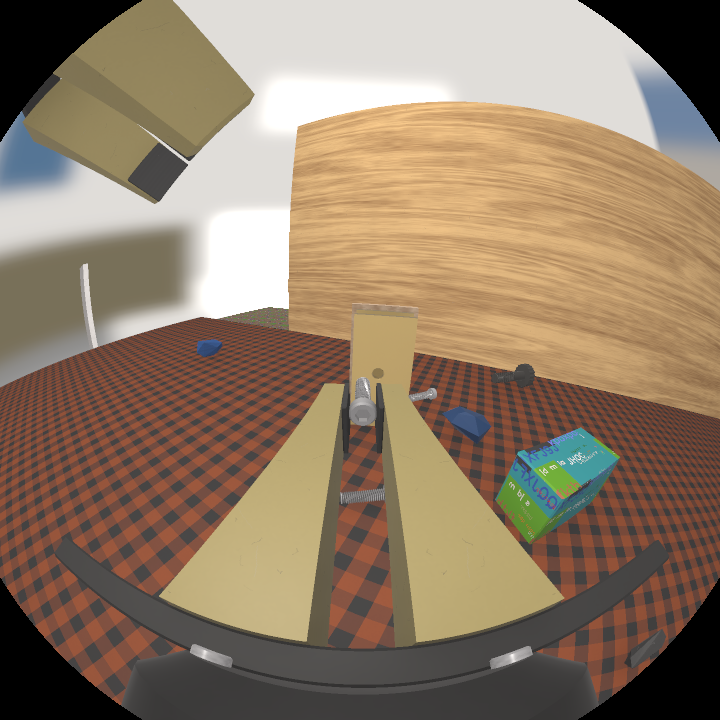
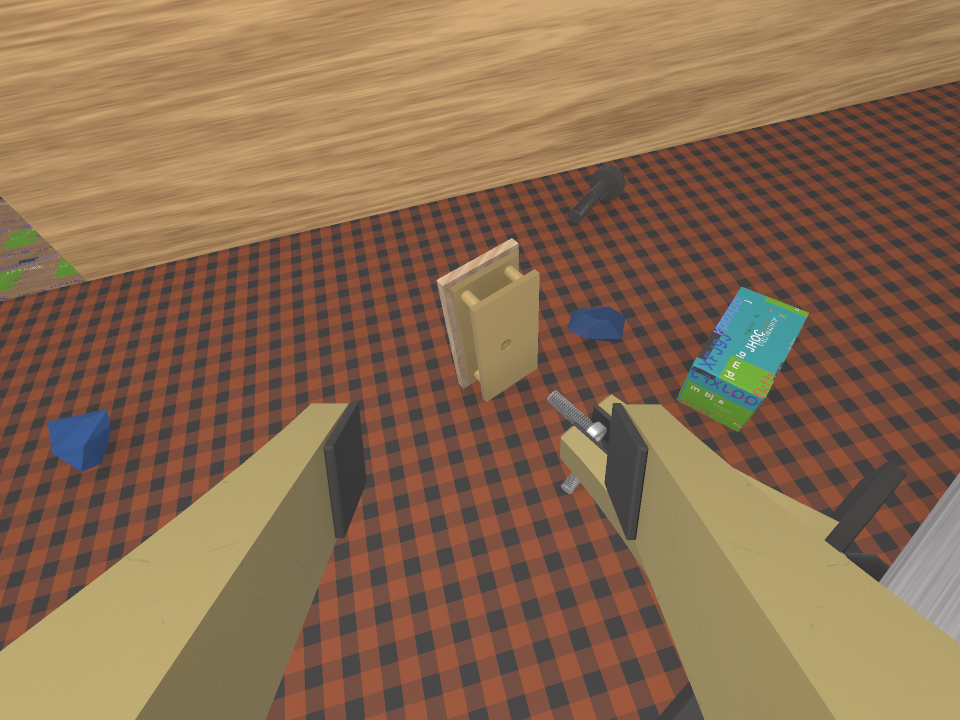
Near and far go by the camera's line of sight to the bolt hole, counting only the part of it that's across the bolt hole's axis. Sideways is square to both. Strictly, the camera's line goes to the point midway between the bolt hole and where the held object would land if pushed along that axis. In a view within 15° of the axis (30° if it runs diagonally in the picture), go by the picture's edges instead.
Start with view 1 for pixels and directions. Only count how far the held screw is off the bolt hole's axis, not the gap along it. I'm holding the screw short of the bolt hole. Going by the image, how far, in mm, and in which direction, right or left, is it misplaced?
7 mm, left
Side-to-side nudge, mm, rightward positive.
7 mm
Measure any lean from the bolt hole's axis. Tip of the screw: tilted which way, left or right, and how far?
3° to the left
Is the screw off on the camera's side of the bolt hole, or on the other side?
the camera's side
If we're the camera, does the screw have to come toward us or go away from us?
away from us
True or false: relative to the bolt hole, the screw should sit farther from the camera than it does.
True
